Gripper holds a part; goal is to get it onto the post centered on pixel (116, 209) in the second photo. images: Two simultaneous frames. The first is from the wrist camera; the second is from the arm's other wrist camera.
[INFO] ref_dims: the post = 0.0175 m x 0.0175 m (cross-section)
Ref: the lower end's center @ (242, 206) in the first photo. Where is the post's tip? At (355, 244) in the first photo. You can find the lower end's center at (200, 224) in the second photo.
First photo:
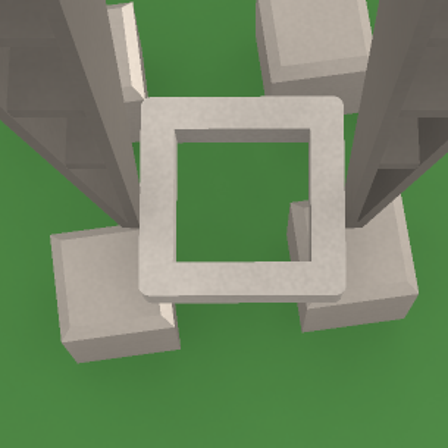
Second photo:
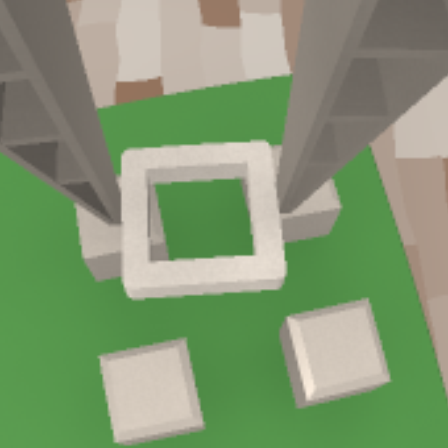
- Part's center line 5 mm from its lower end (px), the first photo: (242, 196)
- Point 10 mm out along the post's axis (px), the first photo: (362, 222)
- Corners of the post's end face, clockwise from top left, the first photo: (303, 207), (392, 195), (407, 281), (317, 293)
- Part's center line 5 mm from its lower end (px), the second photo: (200, 212)
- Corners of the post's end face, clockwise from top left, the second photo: (79, 186), (143, 173), (154, 232), (88, 246)
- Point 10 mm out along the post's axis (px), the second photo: (108, 188)
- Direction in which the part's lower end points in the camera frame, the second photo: [-0.03, 0.35, 0.94]
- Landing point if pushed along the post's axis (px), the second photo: (200, 227)
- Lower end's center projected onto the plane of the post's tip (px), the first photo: (242, 210)
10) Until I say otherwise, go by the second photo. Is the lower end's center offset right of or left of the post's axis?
Right
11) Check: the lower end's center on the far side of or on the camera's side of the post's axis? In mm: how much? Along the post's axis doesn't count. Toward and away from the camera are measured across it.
Camera's side, 8.3 mm
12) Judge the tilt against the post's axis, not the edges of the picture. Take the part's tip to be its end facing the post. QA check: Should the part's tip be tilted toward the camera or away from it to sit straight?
The tip should be tilted 4° away from the camera.
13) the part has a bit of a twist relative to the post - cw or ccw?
cw
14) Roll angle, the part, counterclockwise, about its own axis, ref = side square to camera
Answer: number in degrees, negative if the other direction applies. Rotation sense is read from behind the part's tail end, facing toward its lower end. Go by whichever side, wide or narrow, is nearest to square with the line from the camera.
1
